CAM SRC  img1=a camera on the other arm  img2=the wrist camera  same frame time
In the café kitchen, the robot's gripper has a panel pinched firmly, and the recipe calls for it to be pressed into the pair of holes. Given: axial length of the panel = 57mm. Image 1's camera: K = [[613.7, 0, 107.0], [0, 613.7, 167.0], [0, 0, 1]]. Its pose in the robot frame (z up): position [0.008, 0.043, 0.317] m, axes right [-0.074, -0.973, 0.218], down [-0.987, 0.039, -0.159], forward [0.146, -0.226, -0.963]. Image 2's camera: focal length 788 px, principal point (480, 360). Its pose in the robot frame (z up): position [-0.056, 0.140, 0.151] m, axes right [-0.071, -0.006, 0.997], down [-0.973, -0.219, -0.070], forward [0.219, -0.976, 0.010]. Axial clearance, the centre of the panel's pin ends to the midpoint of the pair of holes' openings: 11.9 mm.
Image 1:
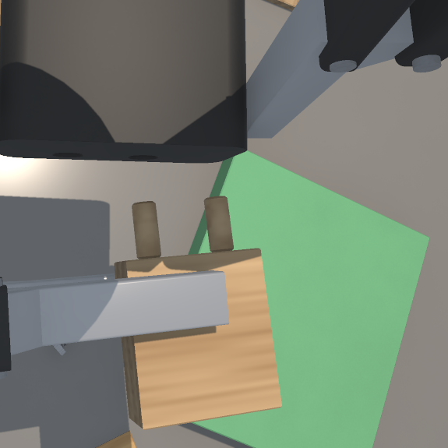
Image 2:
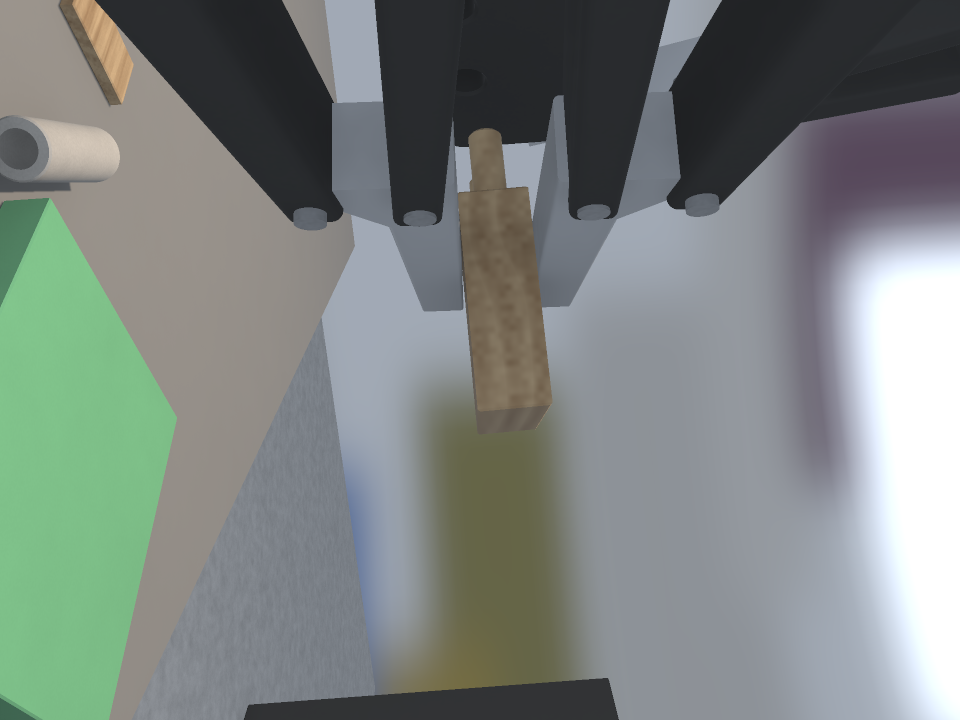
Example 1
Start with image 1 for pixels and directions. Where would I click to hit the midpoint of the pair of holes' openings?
(105, 156)
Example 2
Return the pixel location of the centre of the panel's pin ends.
(179, 199)
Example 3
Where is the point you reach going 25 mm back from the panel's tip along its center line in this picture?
(190, 291)
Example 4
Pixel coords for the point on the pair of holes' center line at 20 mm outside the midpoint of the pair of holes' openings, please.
(104, 228)
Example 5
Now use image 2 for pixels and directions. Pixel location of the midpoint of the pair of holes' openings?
(460, 48)
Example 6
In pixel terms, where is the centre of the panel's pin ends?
(483, 158)
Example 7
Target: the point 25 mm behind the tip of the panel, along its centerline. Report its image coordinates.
(495, 270)
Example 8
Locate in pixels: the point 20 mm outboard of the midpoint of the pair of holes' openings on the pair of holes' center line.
(462, 138)
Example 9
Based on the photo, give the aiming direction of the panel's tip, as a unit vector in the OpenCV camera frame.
[-0.09, -0.98, 0.20]
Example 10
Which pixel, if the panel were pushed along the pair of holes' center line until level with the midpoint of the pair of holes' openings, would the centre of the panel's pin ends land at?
(482, 110)
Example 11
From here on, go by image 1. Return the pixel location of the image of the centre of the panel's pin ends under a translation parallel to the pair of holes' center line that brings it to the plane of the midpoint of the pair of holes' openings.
(179, 157)
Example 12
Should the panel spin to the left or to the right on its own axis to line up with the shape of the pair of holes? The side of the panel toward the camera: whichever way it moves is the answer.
Left
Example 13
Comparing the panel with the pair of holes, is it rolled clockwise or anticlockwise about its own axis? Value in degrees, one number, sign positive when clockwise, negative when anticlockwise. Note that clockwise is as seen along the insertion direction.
+5
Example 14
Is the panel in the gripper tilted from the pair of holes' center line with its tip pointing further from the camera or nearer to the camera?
Further
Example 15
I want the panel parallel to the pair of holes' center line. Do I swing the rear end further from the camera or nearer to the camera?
Further
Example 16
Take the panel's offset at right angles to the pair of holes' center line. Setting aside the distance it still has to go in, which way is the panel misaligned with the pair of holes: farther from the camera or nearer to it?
Farther
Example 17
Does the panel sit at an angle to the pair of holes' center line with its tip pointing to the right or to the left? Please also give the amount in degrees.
Left, 6°
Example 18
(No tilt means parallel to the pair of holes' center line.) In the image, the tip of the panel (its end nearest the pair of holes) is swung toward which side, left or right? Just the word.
left
